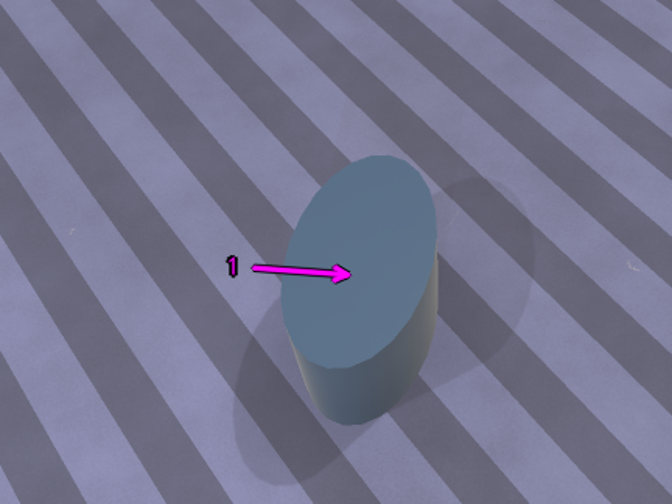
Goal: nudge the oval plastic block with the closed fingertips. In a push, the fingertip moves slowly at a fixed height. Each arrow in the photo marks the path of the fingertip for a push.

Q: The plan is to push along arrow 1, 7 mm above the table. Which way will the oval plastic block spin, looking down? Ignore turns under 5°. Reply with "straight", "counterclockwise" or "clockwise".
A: clockwise

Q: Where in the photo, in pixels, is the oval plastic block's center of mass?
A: (366, 288)
